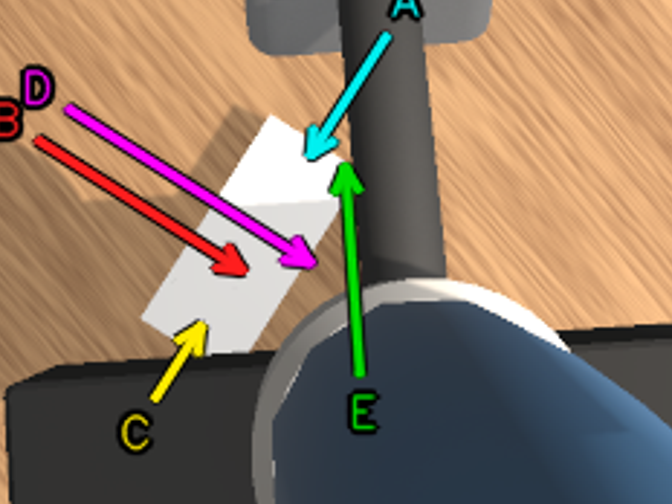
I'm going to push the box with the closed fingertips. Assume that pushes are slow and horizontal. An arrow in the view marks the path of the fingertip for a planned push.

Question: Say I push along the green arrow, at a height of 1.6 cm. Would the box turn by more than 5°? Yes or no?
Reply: Yes
